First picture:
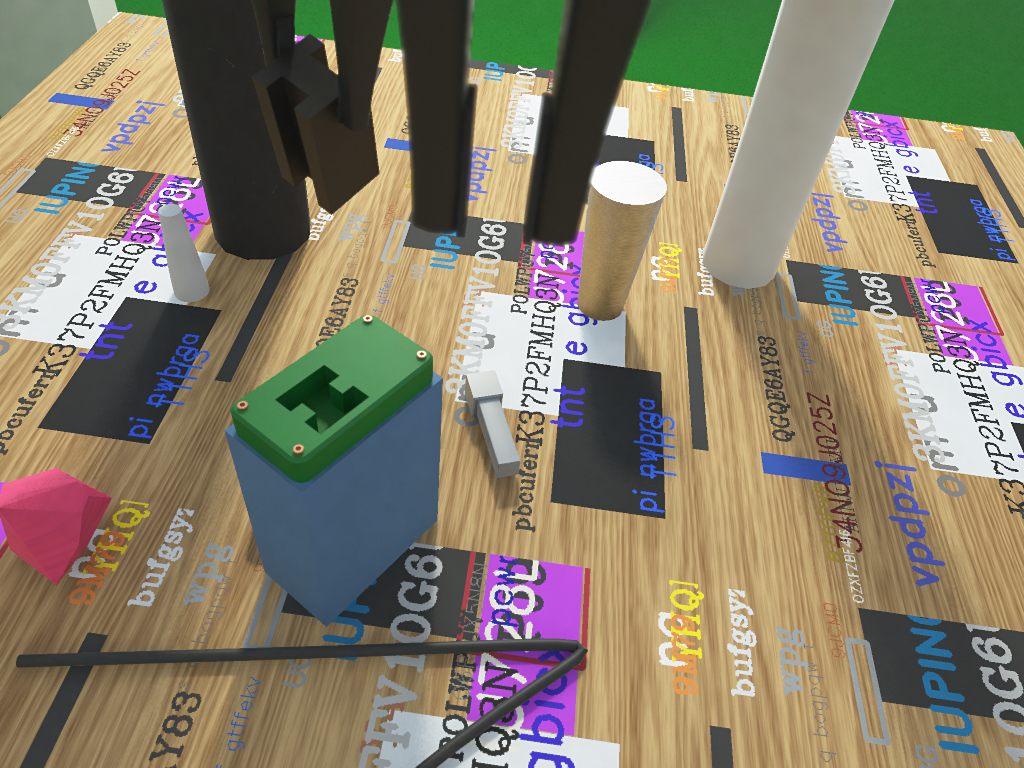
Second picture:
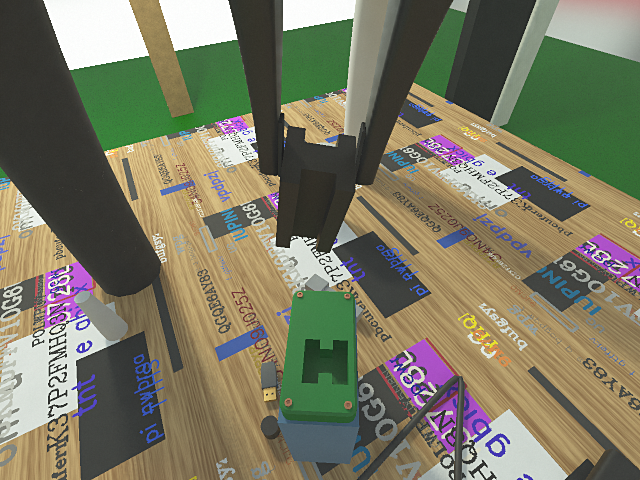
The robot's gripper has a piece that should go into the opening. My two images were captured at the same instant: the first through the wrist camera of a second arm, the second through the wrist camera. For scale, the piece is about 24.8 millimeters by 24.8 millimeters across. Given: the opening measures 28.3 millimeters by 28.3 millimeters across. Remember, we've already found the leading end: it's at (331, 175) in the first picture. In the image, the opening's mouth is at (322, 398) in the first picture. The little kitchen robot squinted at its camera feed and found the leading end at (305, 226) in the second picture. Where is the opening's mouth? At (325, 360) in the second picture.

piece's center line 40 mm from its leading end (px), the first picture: (313, 94)
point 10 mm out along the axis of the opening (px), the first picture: (320, 382)
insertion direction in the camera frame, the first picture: [-0.08, 0.67, 0.73]
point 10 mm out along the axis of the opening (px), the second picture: (325, 354)
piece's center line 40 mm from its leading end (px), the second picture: (317, 172)
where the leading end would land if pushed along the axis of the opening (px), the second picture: (312, 325)
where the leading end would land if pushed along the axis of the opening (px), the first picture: (347, 357)
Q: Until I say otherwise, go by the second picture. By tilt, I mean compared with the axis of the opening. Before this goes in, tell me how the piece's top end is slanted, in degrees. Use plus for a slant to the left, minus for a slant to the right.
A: -8.9°
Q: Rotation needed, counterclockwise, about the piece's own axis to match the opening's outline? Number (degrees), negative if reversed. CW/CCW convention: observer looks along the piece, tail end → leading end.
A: -0.3
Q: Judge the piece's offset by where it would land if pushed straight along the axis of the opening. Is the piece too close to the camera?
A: No.
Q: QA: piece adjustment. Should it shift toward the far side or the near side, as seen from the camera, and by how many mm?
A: Near side, 25.3 mm
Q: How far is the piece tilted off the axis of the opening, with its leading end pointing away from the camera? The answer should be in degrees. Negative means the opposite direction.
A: 16.2
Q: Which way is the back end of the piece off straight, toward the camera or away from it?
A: Toward the camera, by 16.2°.
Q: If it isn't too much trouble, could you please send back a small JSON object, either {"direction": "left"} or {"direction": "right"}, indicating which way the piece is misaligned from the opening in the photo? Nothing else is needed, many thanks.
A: {"direction": "left"}
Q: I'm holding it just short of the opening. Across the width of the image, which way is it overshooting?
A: To the left.
